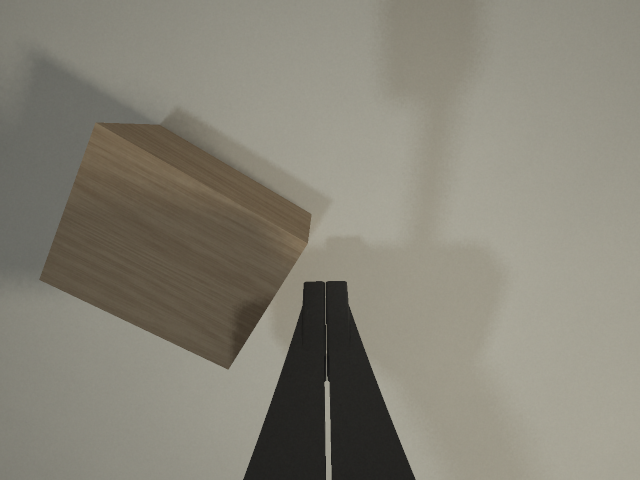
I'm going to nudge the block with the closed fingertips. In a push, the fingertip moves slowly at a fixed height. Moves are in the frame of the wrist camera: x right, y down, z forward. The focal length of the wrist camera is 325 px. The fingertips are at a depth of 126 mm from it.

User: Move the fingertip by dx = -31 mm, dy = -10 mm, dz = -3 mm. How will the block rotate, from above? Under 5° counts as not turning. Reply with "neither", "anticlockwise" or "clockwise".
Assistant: neither
